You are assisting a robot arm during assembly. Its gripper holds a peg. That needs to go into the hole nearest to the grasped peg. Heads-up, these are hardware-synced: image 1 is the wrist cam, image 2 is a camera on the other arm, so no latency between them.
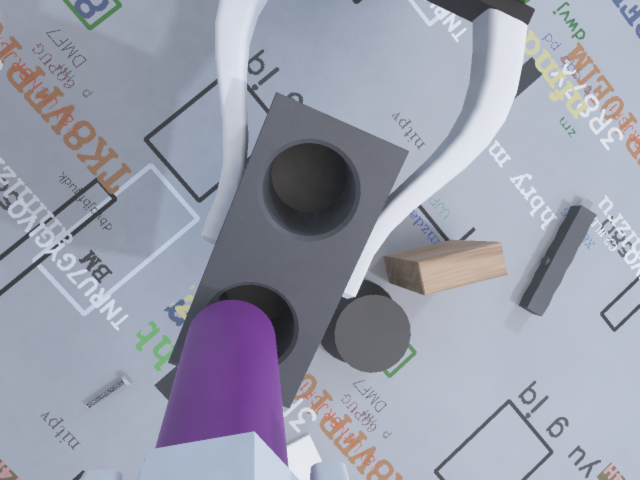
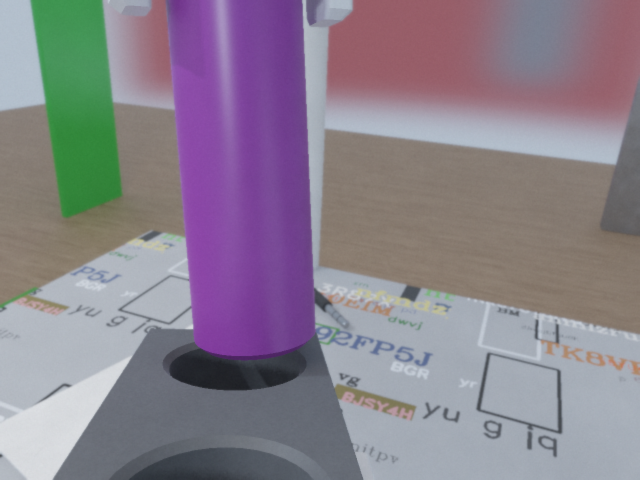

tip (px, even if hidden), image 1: [231, 339]
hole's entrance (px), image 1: [250, 328]
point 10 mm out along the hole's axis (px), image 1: [246, 340]
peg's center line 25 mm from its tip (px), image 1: [228, 375]
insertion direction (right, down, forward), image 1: [-0.02, -0.23, 0.97]
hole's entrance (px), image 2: [236, 360]
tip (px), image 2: [256, 338]
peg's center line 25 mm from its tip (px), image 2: [249, 236]
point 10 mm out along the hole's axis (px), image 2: [237, 319]
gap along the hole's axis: 3.9 mm
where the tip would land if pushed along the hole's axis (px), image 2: [255, 354]
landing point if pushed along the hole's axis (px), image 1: [233, 334]

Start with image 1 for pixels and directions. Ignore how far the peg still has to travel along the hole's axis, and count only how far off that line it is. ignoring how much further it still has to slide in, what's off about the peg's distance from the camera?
it's too far

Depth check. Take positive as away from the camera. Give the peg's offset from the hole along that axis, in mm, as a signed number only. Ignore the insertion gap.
+3.8

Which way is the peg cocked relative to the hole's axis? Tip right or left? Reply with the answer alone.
left

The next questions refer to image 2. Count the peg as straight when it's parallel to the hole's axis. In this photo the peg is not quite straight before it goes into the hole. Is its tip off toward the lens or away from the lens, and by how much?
Away from the lens, 2°

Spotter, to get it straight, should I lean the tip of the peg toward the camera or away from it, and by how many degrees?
Toward the camera, 2°
